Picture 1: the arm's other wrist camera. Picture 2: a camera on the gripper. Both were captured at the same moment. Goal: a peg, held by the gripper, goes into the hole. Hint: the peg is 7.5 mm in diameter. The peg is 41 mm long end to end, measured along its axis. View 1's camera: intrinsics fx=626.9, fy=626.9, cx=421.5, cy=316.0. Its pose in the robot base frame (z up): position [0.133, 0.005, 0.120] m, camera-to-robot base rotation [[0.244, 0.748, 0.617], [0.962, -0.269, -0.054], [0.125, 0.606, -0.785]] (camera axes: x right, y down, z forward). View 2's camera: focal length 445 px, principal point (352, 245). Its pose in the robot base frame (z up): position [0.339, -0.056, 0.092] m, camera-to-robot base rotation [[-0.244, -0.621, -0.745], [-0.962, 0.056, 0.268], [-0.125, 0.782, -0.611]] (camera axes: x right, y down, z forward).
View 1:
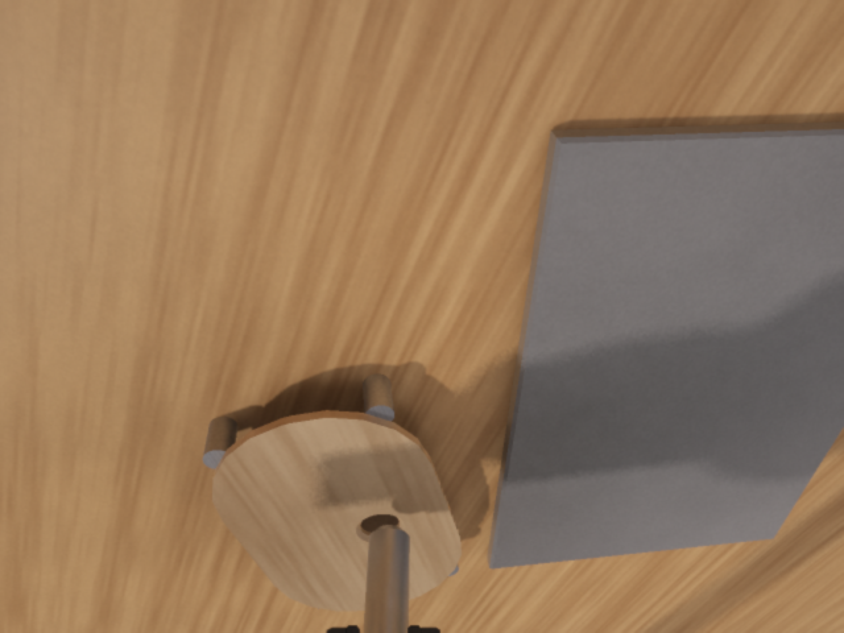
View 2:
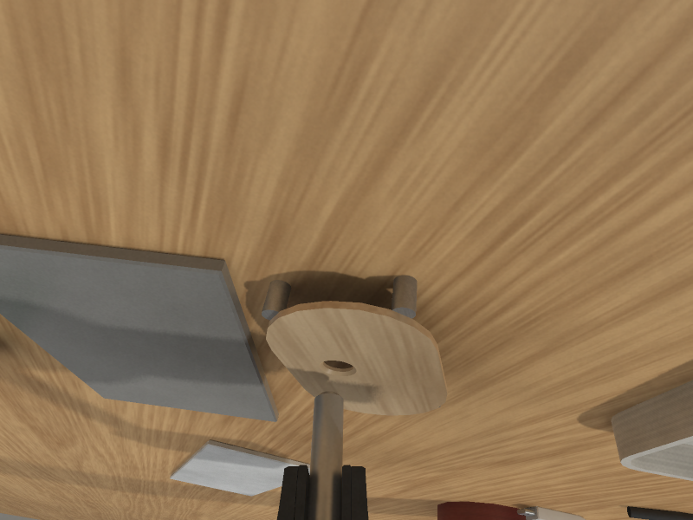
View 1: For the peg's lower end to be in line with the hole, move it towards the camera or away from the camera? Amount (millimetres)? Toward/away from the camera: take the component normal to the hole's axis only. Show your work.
View 1: tip at (389, 531), hole at (380, 528)
View 2: tip at (329, 395), hole at (337, 368)
Let g be the gap along the axis, d the offset away from view 1's camera, and s the offset to the right in view 1
s ≈ 1.7 mm
In view 1 it looks 0.6 mm out along the axis: 0.83 g + 0.56 d = 0.6
In view 2 it looks 6.9 mm out along the axis: 0.93 g - 0.37 d + 0.04 s = 6.9
Solving: g = 4.9 mm, d = -6.2 mm
Answer: away, 6.2 mm

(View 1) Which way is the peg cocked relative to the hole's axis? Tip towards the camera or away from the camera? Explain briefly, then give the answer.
If it were straight, the peg would be seen about 57° from end-on
It's seen about 64° from end-on
Its rear end leans 64 - 57 = 7° away from the camera, so its tip points towards the camera
Answer: towards

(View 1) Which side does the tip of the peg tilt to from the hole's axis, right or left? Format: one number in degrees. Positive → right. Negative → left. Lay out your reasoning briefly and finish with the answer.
Tip at (389, 531)
10 mm back along its center line: (387, 586)
If it were straight, that would be at (394, 582)
The difference has a component of 7.4 px left
At about 5.86 px/mm, that's 7.4 / 5.86 = 1.3 mm
Its rear end leans asin(1.3 / 10) = 7° that way, so its tip points right
Answer: +7
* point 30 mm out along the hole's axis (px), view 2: (317, 504)
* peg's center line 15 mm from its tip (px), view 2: (326, 456)
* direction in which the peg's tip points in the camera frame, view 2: [0.00, -0.71, 0.71]
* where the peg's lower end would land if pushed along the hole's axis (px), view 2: (332, 377)
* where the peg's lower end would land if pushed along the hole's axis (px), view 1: (387, 508)
